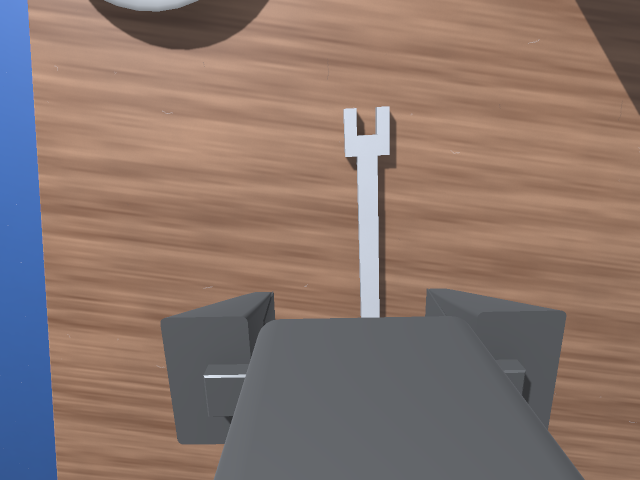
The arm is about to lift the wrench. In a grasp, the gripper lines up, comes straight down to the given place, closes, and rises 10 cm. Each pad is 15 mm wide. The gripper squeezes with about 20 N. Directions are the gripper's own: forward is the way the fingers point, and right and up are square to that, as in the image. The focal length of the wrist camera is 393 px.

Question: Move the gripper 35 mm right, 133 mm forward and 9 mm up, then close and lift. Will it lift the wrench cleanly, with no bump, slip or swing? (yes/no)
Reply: yes

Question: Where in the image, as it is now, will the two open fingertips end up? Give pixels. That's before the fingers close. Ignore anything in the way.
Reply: (342, 215) and (427, 213)

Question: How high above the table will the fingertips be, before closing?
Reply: 5 mm

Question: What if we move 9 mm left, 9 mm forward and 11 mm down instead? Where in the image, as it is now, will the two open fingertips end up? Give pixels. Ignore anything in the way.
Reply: (256, 322) and (397, 319)

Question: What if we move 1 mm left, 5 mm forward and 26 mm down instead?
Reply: (276, 357) and (417, 355)

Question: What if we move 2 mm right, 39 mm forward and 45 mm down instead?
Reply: (290, 351) and (405, 349)

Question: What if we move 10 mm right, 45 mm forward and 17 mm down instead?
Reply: (304, 299) and (421, 297)

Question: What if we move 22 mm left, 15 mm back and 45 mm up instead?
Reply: (198, 208) and (379, 204)

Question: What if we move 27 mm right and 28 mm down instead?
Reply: (340, 365) and (485, 363)

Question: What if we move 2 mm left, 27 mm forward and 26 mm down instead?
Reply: (280, 332) and (406, 330)

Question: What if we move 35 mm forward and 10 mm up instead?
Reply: (281, 258) and (408, 256)
